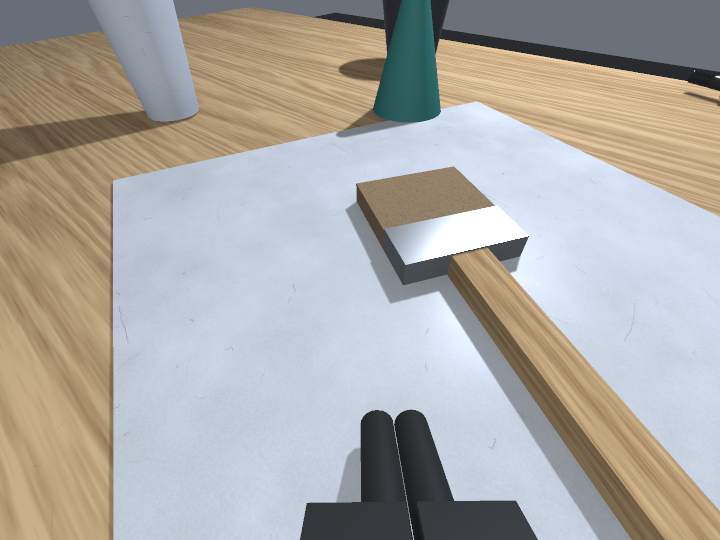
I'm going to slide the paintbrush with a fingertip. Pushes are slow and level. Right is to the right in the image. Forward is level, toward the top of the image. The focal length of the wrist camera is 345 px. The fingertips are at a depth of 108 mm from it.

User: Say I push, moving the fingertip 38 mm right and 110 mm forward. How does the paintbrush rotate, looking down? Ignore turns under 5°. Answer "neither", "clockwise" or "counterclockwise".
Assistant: clockwise

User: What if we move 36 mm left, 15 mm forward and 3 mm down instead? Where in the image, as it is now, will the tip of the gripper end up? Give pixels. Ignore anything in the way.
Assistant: (286, 381)

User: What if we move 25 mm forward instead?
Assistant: (388, 351)
